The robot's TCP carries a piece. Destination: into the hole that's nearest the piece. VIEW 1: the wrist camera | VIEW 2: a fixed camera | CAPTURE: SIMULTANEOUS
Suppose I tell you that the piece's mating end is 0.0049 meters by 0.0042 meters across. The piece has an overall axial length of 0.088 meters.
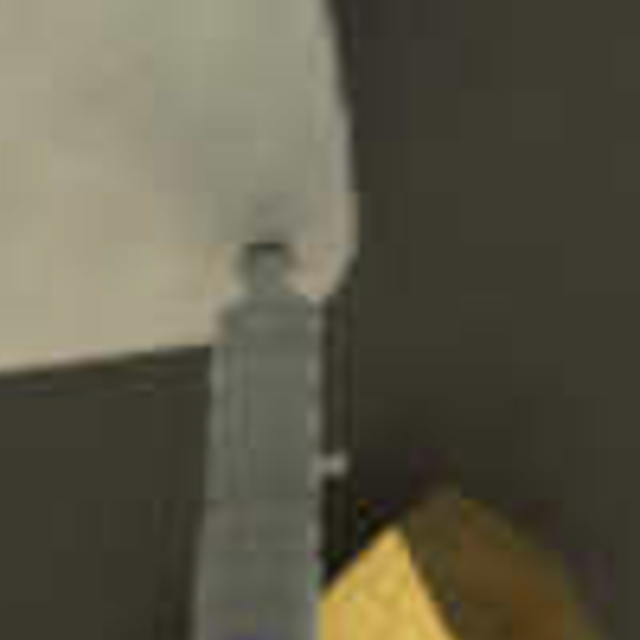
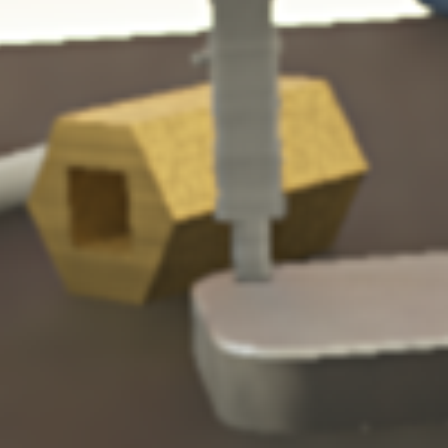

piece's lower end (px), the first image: (268, 268)
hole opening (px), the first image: (268, 266)
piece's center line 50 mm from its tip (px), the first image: (257, 629)
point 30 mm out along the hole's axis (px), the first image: (266, 467)
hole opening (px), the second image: (252, 278)
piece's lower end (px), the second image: (252, 277)
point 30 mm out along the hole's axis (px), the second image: (241, 57)
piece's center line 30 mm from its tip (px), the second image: (244, 56)
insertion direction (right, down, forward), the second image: [0.07, 0.96, 0.26]
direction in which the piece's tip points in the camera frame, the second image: [0.06, 0.96, 0.26]
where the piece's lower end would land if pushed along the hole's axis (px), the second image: (252, 278)
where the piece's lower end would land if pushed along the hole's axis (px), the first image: (268, 267)

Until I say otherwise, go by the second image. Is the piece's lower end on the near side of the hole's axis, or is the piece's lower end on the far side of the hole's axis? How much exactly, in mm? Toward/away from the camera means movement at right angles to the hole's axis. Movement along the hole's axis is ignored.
far side, 0.1 mm

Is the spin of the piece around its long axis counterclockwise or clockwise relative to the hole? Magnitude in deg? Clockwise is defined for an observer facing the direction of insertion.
Unclear from this view: somewhere between 8° clockwise and 24° counterclockwise. I'd look again from closer, or from another side.

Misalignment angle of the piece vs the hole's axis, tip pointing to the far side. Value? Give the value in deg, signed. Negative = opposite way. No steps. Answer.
0

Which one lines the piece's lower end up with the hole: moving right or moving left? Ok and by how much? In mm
0.0 mm

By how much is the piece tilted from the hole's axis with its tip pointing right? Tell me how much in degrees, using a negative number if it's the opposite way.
-1

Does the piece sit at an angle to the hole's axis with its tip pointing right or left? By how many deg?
left, 1°

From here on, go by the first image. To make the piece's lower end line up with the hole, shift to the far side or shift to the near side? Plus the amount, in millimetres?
near side, 0.1 mm

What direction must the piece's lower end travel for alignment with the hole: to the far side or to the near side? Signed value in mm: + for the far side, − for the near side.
-0.1
